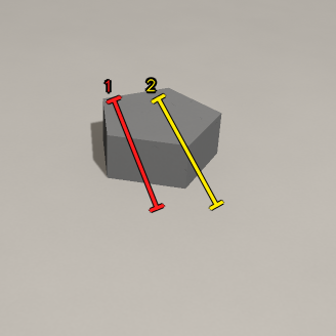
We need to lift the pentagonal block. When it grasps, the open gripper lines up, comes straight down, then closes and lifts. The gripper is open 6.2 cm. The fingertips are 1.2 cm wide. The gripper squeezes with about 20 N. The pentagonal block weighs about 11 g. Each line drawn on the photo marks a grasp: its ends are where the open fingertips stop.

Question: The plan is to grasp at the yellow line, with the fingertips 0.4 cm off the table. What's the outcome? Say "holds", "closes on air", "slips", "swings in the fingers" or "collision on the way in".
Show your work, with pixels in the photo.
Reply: Open fingertips: [158, 98] and [216, 205]
Way in: clear.
The fingers overlap it by 1.0 cm from their tips.
Width at the pads: 3.5 cm
Once gripped, the pads press on it head-on.
Weight: about 11 g
Center of mass: [156, 135], 0.8 cm horizontally from the middle of where it's gripped
The pads can hold that.
Answer: holds
